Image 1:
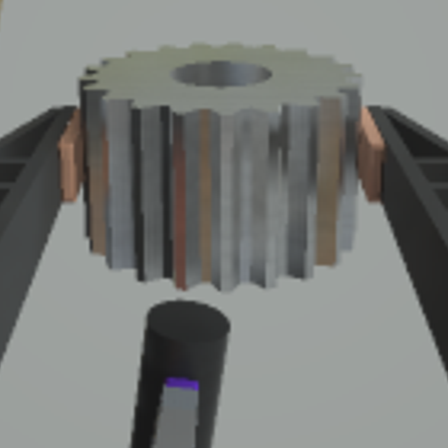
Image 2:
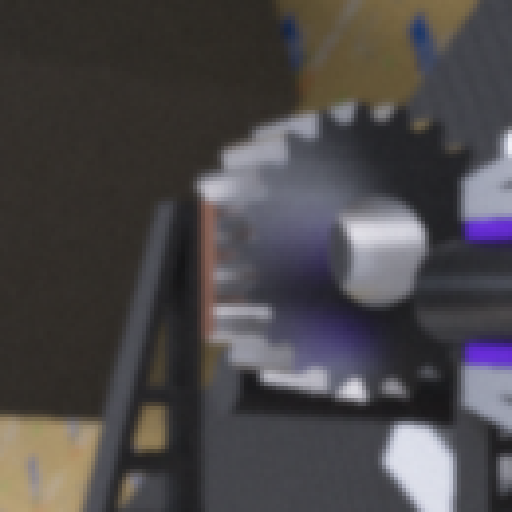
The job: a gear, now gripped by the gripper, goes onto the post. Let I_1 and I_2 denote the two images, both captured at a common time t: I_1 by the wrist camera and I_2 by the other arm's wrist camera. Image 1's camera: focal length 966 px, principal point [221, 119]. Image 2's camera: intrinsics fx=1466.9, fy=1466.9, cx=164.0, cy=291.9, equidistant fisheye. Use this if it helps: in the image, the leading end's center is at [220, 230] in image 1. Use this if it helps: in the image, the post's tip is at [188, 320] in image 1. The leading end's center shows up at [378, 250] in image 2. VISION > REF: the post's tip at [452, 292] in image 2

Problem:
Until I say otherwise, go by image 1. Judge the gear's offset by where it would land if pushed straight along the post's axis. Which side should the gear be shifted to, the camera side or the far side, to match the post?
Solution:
The camera side, 4.9 mm.
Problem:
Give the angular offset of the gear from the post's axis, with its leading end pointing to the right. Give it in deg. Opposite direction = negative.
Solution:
7.7
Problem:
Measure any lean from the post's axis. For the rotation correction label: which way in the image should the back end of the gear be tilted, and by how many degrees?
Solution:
Right, 7.7°
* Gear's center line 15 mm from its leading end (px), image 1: [220, 118]
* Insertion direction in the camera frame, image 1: [-0.13, 0.95, 0.29]
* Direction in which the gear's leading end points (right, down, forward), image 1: [0.00, 0.96, 0.30]
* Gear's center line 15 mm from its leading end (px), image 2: [325, 253]
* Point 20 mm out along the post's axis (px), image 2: [354, 292]
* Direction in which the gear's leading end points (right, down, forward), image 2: [0.30, 0.00, -0.96]
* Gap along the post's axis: 10.8 mm
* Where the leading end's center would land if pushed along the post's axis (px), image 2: [432, 247]
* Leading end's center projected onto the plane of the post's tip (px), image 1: [209, 304]
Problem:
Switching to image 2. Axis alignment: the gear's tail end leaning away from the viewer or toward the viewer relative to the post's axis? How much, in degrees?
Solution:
7.7° away
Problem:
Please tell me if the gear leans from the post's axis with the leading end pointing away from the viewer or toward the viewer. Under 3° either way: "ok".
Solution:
Toward
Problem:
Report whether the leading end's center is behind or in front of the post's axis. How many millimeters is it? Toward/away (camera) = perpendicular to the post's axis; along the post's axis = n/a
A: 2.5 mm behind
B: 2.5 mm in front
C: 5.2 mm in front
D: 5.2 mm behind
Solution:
B
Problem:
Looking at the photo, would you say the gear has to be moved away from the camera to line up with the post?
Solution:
Yes
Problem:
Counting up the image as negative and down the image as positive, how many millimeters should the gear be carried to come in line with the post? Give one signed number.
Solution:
+4.9 mm
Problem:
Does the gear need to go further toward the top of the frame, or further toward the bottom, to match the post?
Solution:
Further toward the bottom
